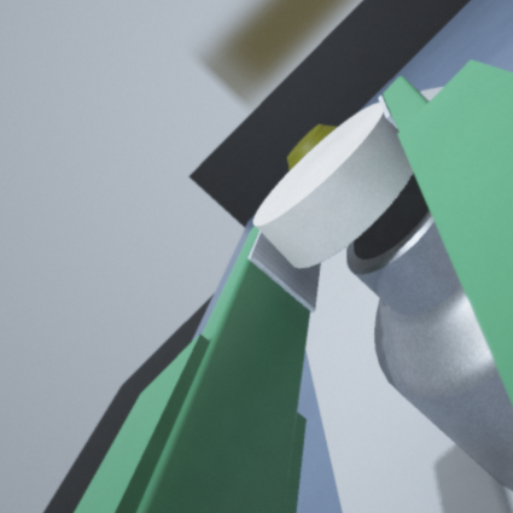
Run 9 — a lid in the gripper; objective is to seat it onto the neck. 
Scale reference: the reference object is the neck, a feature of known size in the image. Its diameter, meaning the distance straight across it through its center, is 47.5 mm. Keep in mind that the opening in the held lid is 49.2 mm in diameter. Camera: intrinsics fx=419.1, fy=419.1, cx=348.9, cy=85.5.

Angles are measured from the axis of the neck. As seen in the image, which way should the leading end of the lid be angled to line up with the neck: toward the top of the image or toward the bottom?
top
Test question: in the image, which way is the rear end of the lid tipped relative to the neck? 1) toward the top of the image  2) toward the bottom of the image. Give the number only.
1
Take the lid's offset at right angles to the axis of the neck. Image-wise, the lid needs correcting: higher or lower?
Higher
